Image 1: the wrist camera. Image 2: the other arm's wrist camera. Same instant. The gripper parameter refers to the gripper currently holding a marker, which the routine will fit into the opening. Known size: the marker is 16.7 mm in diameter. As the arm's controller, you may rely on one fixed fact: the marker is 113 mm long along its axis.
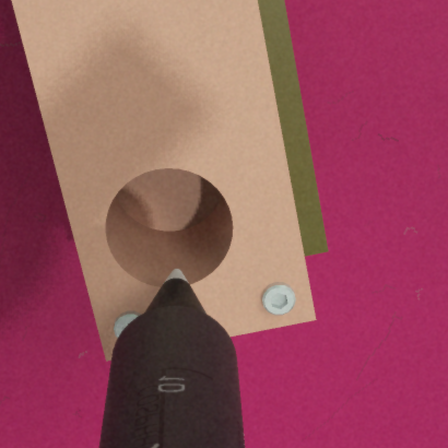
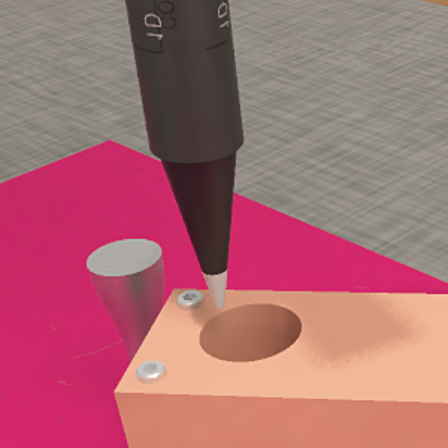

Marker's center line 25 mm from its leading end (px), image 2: (204,192)
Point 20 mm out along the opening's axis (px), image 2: (235,245)

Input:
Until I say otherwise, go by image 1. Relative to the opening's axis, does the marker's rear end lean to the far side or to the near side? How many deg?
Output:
Near side, 2°

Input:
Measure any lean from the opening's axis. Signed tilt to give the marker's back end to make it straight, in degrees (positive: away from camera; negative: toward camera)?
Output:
+2°
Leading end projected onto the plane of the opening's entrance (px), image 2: (224,331)
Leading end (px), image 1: (176,273)
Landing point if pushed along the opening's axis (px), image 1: (176,259)
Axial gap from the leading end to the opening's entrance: 6.0 mm
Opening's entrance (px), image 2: (250,331)
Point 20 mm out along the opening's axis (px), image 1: (169,276)
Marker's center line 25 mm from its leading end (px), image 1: (175,335)
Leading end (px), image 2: (219,306)

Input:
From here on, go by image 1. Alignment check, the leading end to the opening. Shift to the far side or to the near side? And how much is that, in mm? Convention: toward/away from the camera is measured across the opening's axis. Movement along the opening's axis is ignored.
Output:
Near side, 5.3 mm

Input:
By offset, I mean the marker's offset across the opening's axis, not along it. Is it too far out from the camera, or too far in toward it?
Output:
Too far out from the camera, 5.3 mm.
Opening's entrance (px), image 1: (169,229)

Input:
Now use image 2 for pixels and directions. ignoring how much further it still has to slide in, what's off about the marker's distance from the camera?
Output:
it's too far

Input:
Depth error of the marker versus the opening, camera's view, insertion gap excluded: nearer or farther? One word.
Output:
farther
